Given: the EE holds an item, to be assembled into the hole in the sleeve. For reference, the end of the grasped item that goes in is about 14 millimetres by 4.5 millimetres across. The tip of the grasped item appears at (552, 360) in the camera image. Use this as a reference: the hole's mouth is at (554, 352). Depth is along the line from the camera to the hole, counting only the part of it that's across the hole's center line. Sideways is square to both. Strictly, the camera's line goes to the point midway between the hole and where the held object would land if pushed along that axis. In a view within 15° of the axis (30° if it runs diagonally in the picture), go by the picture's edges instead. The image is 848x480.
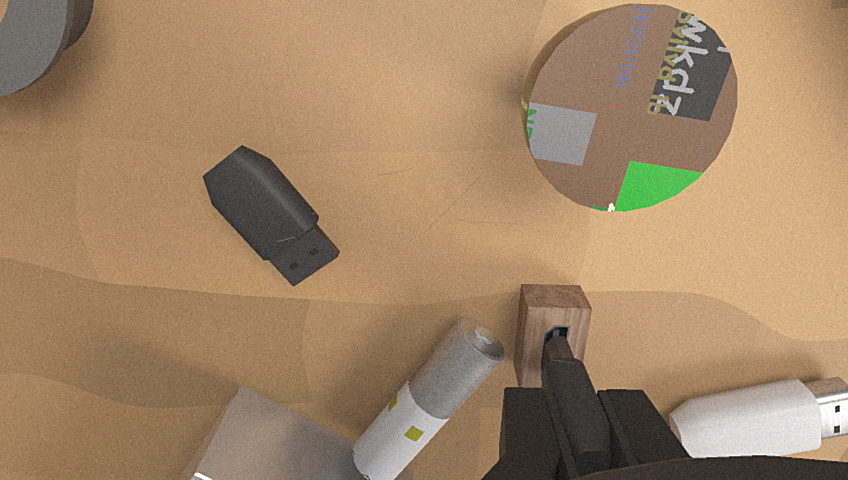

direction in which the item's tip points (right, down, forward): [0.01, -0.40, 0.91]
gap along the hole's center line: 2.2 mm
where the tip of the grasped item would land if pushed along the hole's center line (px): (550, 355)
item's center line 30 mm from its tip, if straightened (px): (585, 462)
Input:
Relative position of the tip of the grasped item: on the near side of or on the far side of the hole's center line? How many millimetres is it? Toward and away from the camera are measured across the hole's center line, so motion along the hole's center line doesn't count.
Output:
far side, 0.4 mm
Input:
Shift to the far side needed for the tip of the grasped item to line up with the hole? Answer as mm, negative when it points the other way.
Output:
-0.4
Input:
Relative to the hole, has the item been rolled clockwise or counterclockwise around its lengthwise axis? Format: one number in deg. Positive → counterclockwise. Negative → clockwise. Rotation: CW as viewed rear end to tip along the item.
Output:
0.0
